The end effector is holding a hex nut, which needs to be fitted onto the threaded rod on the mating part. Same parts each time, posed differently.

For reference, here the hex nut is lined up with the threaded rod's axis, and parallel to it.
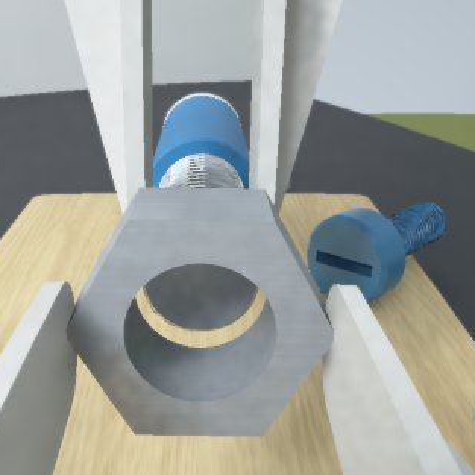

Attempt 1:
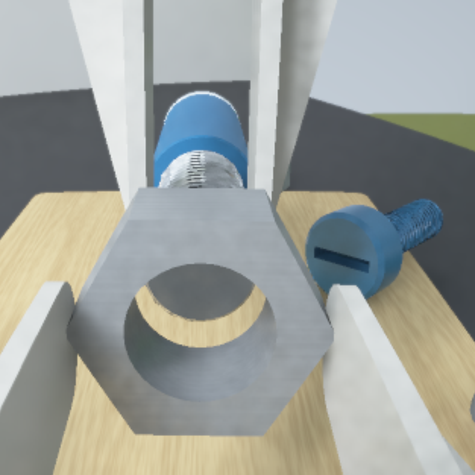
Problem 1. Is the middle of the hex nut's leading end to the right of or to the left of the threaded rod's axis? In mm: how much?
Right, 0.1 mm
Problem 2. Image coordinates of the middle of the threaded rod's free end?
x=200, y=270
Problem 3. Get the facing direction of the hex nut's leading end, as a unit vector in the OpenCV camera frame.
[0.01, -0.44, 0.90]
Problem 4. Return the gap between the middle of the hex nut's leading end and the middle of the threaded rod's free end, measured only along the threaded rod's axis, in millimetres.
9.3 mm

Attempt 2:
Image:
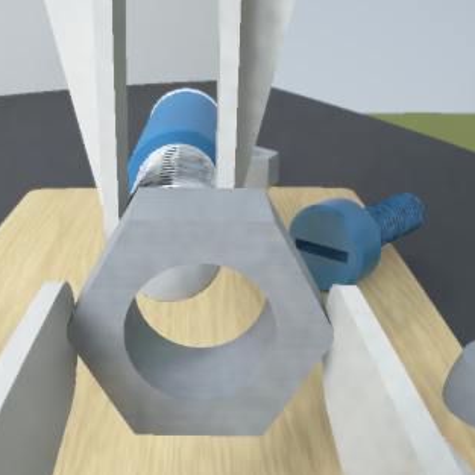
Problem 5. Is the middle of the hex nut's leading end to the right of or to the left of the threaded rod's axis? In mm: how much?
Right, 6.8 mm
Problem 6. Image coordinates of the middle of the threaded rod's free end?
x=168, y=253
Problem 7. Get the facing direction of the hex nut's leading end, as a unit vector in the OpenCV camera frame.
[0.01, -0.44, 0.90]
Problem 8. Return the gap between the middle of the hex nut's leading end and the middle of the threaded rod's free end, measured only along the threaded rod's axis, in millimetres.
19.7 mm

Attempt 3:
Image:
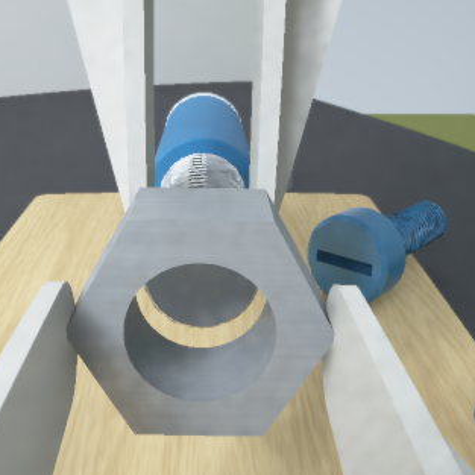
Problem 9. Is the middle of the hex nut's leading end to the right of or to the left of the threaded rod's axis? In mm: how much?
0.0 mm
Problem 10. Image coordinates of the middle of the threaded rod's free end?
x=201, y=276
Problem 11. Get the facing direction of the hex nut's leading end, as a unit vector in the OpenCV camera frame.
[0.02, -0.43, 0.90]
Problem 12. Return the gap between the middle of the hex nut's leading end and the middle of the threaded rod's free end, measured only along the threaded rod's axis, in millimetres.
6.7 mm
